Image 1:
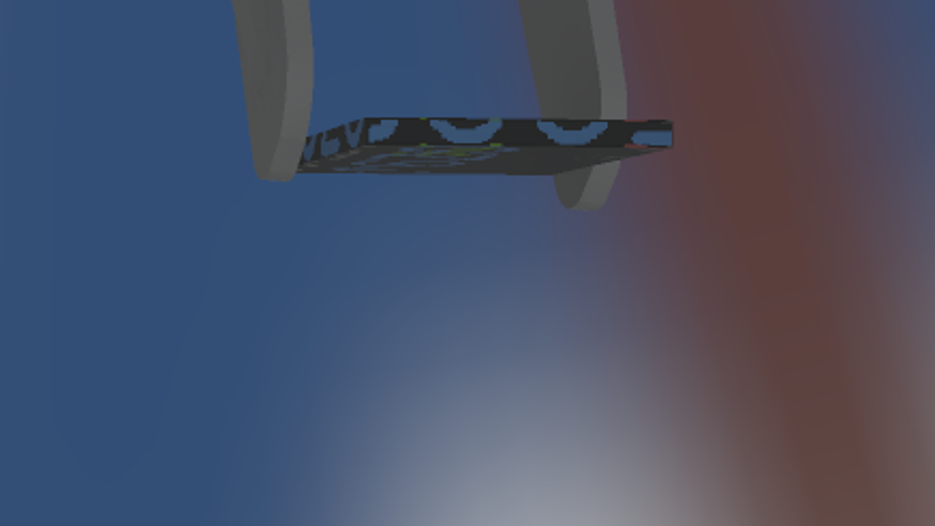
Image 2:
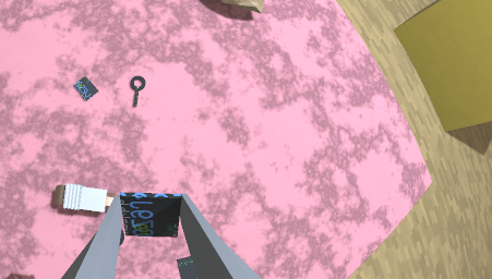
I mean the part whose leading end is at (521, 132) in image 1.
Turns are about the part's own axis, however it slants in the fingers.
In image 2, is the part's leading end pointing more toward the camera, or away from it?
away
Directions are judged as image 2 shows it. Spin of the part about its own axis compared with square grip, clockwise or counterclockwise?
clockwise
